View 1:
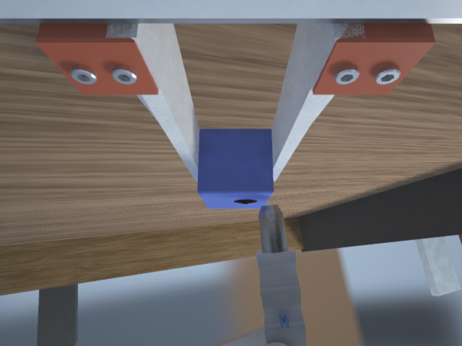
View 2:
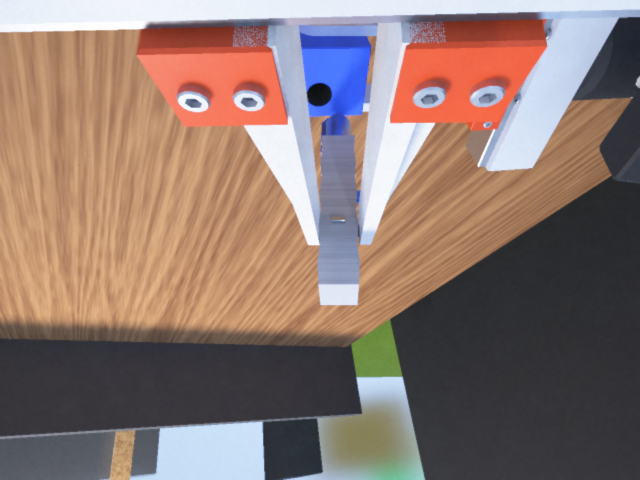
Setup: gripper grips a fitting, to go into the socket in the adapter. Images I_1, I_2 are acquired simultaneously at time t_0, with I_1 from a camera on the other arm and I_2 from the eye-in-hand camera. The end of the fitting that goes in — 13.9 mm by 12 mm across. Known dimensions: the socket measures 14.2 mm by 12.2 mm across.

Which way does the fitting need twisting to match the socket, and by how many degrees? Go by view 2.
Clockwise, 5°
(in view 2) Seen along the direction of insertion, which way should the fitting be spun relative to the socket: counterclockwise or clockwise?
It should be spun clockwise.
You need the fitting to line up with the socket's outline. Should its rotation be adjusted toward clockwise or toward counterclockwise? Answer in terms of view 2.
It should be adjusted toward clockwise.
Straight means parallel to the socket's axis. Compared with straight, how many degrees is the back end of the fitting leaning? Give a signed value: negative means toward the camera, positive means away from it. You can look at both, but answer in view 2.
+4°
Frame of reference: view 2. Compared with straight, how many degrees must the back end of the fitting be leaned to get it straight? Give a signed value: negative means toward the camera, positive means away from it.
-4°
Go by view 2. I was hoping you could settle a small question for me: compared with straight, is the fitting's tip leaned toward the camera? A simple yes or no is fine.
Yes
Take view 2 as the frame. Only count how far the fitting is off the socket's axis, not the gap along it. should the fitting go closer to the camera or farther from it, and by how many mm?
closer to the camera, 13.2 mm
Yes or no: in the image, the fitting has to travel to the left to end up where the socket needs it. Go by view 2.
Yes
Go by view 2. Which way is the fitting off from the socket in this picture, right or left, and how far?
Right, 6.1 mm
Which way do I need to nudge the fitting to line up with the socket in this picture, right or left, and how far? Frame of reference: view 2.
Left, 6.1 mm
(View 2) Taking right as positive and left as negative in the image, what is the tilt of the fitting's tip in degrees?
9°
